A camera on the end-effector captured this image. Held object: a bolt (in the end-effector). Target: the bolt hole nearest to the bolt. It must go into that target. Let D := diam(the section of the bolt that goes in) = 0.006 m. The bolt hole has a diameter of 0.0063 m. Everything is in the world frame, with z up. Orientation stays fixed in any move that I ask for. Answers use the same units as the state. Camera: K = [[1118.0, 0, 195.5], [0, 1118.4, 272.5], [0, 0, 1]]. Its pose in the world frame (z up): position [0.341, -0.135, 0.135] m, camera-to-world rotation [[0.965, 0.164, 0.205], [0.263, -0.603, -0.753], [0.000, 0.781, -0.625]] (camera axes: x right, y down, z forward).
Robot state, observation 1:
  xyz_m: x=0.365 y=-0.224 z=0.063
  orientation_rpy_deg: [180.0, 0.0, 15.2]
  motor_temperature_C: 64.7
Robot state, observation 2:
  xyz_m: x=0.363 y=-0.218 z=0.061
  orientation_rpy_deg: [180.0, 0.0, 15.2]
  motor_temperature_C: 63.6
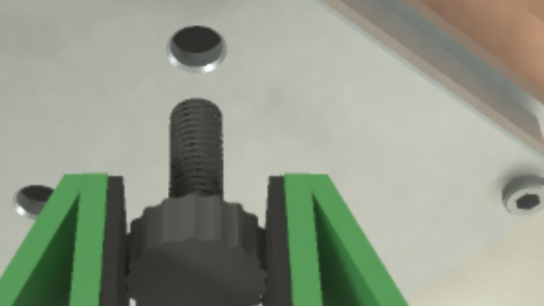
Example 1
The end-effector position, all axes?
x=0.363 y=-0.218 z=0.061
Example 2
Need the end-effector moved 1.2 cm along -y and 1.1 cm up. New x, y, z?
x=0.363 y=-0.230 z=0.072
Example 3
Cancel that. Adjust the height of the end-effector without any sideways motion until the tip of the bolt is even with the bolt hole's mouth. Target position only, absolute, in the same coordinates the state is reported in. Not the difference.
x=0.363 y=-0.218 z=0.050
